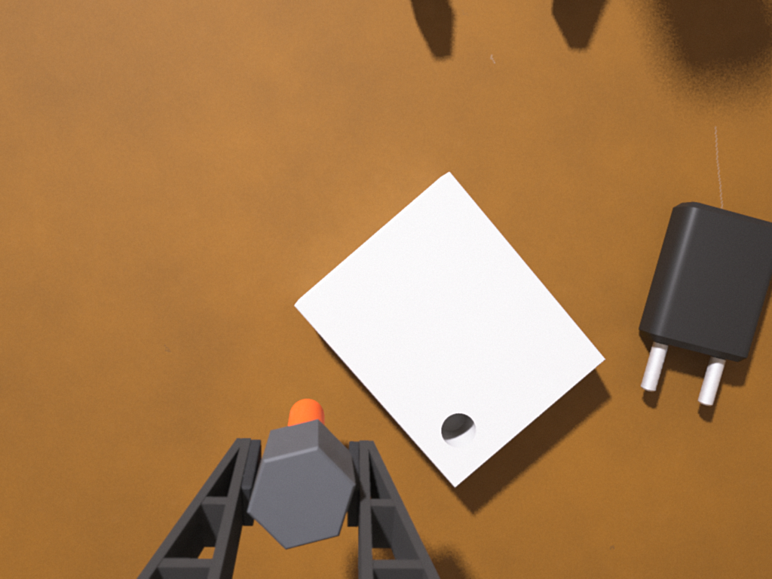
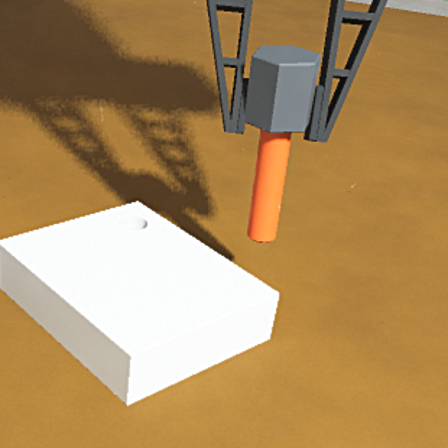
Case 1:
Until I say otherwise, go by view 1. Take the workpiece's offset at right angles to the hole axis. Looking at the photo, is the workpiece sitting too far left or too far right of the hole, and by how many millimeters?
Too far left, 41.8 mm
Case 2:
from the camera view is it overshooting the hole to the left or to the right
to the left
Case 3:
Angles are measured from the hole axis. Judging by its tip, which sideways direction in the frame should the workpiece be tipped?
Right
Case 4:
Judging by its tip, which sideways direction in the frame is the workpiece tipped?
Left
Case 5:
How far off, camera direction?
13.4 mm too close to the camera.
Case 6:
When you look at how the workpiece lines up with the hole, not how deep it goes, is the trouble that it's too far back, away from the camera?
No
